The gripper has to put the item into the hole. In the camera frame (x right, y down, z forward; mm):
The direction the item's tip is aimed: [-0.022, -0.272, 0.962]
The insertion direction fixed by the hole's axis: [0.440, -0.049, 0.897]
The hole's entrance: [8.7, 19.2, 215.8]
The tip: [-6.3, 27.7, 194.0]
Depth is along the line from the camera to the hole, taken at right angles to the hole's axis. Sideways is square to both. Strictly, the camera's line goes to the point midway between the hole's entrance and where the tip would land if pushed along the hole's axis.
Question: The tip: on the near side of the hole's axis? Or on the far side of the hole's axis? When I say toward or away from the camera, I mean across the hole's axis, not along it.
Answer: far side
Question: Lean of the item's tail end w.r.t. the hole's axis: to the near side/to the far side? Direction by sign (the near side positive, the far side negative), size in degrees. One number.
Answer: 21
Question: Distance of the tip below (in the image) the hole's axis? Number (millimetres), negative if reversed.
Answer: 5.4
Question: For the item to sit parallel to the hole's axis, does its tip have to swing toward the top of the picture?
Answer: no
